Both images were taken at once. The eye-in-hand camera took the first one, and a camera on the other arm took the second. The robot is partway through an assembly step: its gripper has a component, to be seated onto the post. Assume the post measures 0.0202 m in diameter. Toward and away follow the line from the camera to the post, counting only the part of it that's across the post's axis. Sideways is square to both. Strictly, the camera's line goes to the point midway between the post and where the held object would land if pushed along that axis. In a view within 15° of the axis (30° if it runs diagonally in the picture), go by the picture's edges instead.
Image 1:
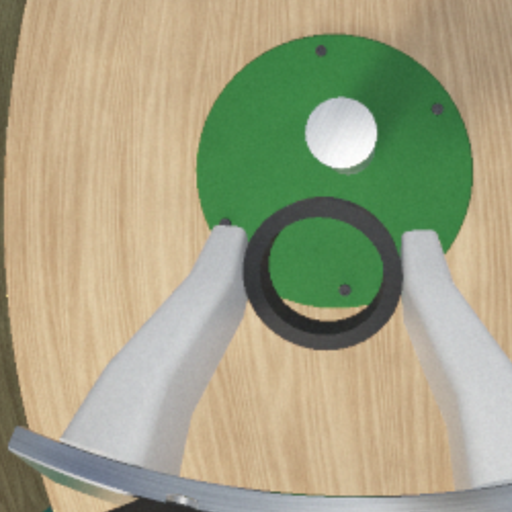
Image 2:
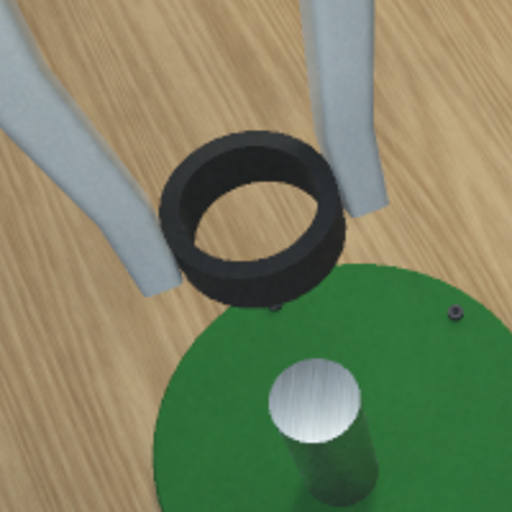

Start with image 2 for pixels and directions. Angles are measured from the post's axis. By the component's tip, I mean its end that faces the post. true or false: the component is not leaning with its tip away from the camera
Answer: true
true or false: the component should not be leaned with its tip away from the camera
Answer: false
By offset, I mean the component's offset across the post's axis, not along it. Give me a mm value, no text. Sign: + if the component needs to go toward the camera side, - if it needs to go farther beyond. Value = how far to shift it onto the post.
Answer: 37
